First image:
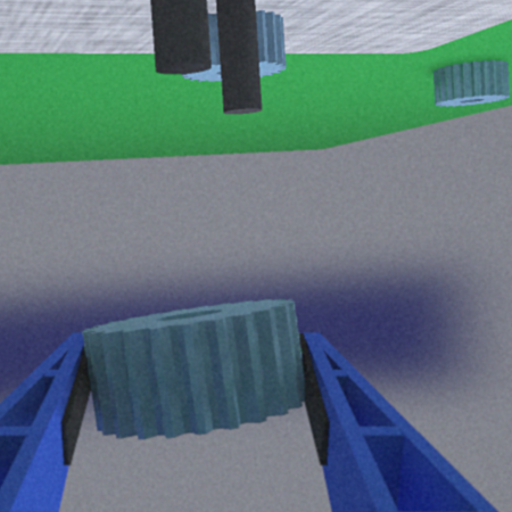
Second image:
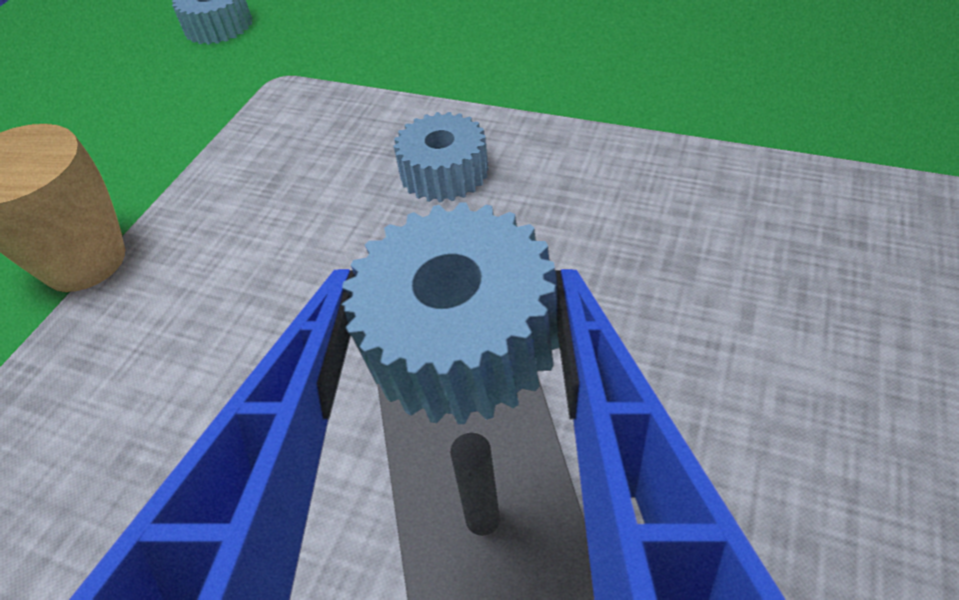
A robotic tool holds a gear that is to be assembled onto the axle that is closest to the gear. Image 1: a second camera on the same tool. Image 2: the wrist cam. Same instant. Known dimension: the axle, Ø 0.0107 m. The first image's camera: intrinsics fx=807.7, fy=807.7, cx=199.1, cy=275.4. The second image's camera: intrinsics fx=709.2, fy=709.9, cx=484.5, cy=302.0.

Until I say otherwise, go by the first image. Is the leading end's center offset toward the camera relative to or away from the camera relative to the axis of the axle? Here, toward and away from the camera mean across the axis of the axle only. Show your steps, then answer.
The first image: leading end at (188, 315), axle at (183, 69)
The second image: leading end at (463, 336), axle at (470, 450)
Let g be the gap along the axis, d the offset away from the first image's camera, and s the offset to the right in the first image
s ≈ -2.4 mm
In the first image it looks 46.2 mm out along the axis: 0.98 g + 0.18 d = 46.2
In the second image it looks 23.5 mm out along the axis: 0.48 g + 0.86 d + 0.16 s = 23.5
Solving: g = 46.8 mm, d = 1.6 mm
Answer: away
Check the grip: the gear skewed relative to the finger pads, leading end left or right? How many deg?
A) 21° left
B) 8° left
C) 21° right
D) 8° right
B
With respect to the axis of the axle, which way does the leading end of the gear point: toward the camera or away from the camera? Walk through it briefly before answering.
If it were straight, the gear would be seen about 97° from end-on
It's seen about 94° from end-on
Its back end leans 97 - 94 = 3° toward the camera, so its leading end points away from the camera
Answer: away
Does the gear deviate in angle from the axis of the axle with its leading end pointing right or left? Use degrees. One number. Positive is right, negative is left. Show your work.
Leading end at (188, 315)
10 mm back along its center line: (195, 366)
If it were straight, that would be at (192, 366)
The difference has a component of 3.7 px right
At about 5.13 px/mm, that's 3.7 / 5.13 = 0.7 mm
Its back end leans asin(0.7 / 10) = 4° that way, so its leading end points left
Answer: -4
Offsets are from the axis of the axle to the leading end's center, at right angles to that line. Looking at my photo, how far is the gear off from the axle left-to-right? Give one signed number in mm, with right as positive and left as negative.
-2.4 mm
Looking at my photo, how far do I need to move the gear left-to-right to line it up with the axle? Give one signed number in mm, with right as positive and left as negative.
+2.4 mm
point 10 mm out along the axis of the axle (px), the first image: (187, 123)
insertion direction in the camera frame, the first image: [-0.07, -0.99, -0.07]
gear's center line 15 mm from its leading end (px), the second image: (450, 293)
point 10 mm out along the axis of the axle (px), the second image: (467, 431)
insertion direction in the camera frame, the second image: [0.07, 0.64, 0.77]
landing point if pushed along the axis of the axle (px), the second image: (480, 444)
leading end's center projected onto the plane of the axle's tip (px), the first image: (170, 72)
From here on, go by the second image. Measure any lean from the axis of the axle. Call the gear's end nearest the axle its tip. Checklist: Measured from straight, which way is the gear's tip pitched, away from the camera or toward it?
The tip is pitched 2° away from the camera.
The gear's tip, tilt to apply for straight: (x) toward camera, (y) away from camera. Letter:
x
